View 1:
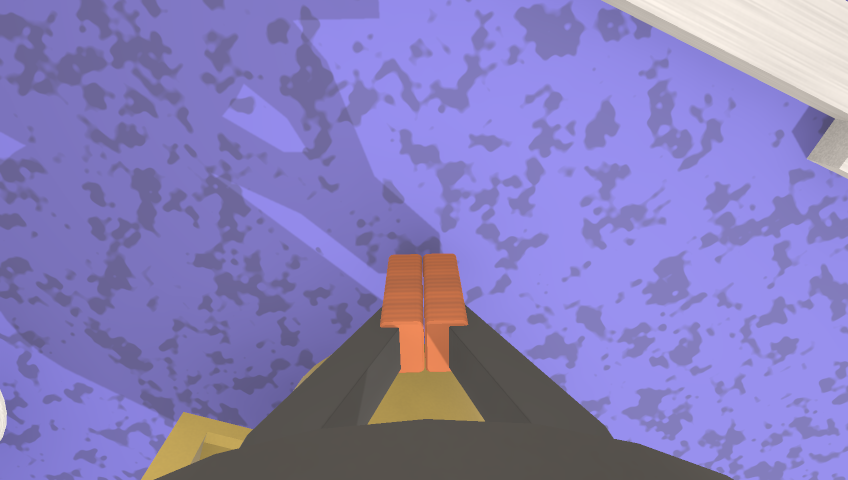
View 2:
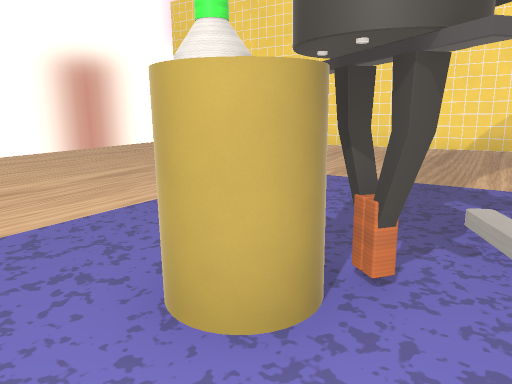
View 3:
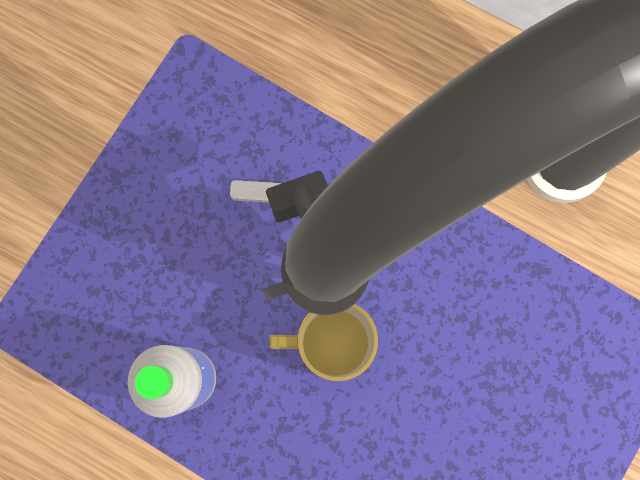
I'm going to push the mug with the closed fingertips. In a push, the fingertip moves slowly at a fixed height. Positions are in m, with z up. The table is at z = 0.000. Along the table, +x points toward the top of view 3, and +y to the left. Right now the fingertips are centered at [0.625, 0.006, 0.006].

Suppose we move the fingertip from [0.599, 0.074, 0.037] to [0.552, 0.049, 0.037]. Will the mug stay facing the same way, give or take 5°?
No
